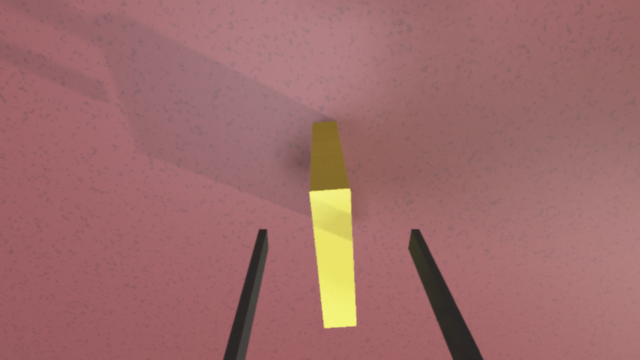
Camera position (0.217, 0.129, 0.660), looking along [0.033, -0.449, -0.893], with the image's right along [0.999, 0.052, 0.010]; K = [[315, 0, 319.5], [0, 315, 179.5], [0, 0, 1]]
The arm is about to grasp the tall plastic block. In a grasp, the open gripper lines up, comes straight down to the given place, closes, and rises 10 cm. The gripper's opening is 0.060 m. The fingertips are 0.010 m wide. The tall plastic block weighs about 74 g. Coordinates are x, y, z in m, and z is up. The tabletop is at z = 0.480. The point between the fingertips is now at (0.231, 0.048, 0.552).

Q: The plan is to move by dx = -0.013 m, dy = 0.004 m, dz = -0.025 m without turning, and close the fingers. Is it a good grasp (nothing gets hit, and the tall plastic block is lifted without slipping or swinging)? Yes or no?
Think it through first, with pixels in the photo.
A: Open fingertips: (248, 199) and (371, 199)
Their height above the table: 0.047 m
Way in: clear.
The fingers overlap it by 0.037 m from their tips.
Width at the pads: 0.019 m
Once gripped, the pads press on it head-on.
Weight: about 74 g
Center of mass: (331, 210), 0.009 m horizontally from the middle of where it's gripped
The pads can hold that.
Answer: Yes

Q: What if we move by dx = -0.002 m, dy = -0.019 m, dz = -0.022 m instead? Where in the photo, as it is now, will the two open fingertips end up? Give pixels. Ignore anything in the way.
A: (270, 241) and (387, 241)

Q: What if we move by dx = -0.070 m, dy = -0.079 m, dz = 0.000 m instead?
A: (138, 355) and (252, 354)
